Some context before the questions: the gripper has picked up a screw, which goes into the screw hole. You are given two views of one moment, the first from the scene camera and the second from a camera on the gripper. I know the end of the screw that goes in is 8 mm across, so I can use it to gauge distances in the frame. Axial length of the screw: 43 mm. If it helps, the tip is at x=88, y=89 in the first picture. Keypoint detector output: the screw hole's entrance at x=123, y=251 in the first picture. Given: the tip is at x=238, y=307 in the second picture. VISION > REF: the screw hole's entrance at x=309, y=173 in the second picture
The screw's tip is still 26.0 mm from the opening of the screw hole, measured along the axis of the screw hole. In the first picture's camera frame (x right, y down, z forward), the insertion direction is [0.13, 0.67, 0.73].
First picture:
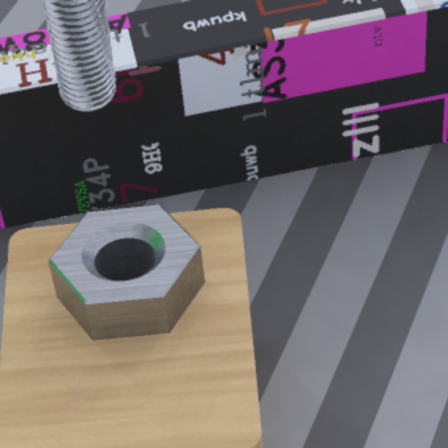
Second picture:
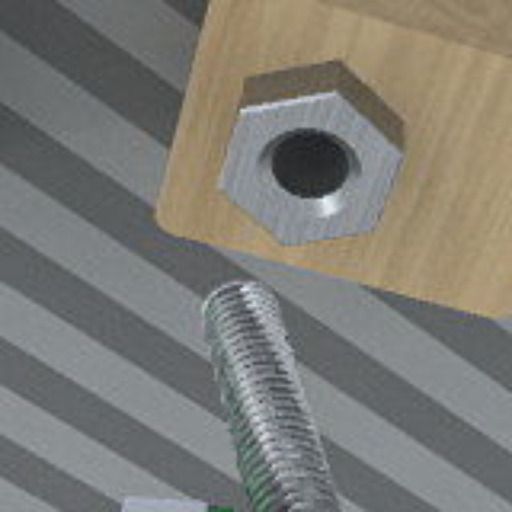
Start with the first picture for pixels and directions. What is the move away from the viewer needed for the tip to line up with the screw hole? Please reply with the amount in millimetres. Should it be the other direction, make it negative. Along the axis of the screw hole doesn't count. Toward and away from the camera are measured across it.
-5.4
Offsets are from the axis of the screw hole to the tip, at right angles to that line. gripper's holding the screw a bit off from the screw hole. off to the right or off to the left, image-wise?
to the left
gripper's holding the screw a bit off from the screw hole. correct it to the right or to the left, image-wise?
to the right
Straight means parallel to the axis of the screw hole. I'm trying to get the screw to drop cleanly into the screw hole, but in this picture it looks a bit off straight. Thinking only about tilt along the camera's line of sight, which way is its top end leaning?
Toward the camera
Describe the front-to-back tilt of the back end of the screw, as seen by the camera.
Leaning toward the camera
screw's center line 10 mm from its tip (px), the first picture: x=80, y=42
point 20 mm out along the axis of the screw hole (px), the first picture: x=104, y=146
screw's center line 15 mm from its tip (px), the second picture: x=266, y=406
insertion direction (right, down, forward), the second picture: [0.02, -0.59, 0.81]
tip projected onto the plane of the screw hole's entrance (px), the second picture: x=262, y=171
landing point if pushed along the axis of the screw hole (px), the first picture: x=114, y=228
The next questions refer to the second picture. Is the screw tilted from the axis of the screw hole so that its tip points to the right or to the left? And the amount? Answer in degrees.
16.3° left
